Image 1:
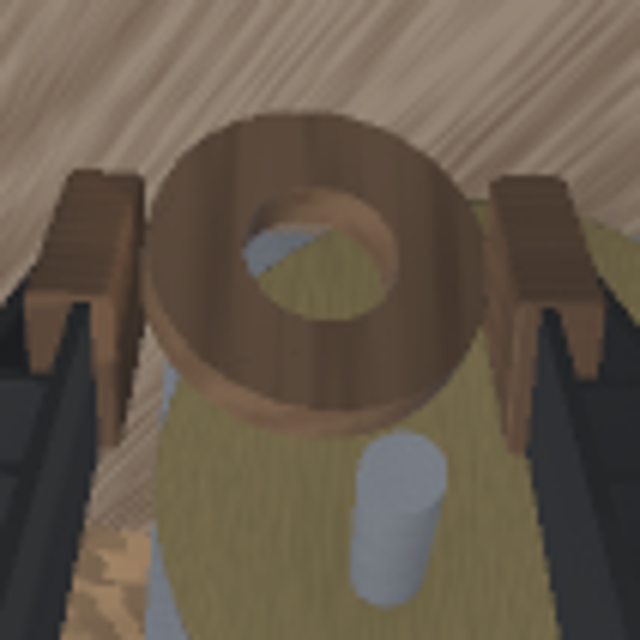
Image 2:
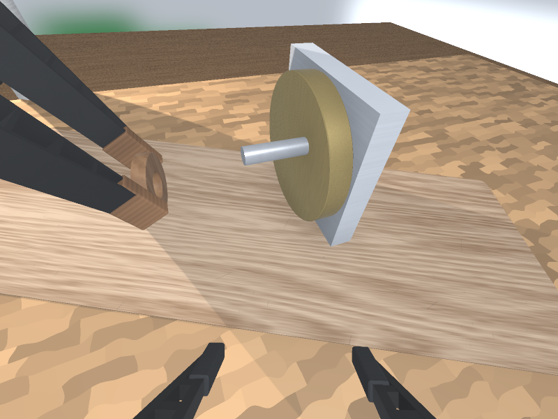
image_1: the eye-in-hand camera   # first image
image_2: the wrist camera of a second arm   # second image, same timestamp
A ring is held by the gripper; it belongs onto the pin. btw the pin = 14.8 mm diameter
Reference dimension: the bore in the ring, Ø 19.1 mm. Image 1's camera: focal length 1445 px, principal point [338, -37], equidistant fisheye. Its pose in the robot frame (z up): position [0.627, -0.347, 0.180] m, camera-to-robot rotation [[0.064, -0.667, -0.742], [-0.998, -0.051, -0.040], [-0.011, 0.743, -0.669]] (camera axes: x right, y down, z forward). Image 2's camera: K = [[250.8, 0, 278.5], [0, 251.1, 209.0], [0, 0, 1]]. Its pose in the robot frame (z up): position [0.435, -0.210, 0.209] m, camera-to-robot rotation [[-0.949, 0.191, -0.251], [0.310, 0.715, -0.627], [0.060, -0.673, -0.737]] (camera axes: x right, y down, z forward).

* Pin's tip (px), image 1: [402, 472]
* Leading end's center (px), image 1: [309, 285]
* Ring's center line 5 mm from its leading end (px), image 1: [316, 265]
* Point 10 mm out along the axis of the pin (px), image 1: [406, 449]
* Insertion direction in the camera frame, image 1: [-0.02, 0.67, 0.74]
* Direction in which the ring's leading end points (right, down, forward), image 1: [-0.20, 0.67, 0.72]
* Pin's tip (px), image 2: [243, 156]
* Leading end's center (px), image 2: [157, 184]
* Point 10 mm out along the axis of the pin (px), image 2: [230, 158]
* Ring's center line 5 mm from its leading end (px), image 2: [150, 185]
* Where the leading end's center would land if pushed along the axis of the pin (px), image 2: [248, 168]
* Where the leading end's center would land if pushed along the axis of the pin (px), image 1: [308, 470]

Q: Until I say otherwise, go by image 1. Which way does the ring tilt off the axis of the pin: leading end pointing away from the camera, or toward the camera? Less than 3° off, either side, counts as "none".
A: none

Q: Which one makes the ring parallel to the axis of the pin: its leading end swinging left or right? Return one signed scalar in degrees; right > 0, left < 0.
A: 10.4

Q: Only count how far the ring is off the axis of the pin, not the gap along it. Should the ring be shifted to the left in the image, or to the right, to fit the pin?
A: It should be shifted to the right.
